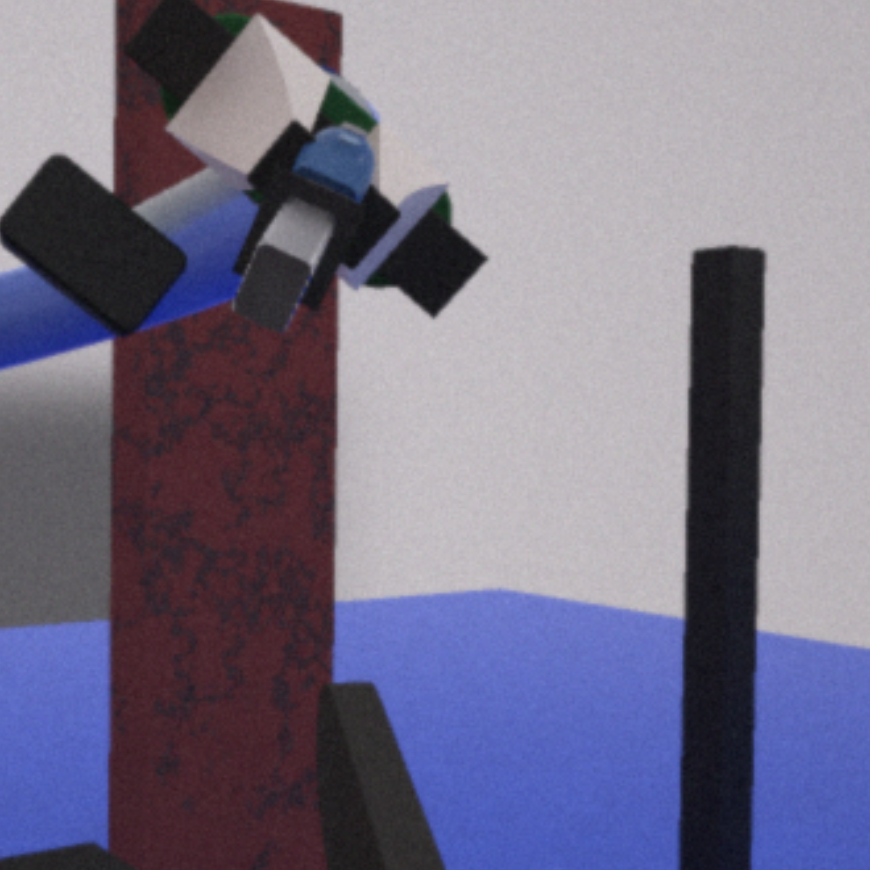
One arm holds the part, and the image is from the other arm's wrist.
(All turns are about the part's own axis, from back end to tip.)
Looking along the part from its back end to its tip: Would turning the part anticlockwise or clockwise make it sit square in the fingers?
Anticlockwise
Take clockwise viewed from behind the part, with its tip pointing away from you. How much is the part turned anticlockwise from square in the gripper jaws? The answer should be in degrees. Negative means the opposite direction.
-17
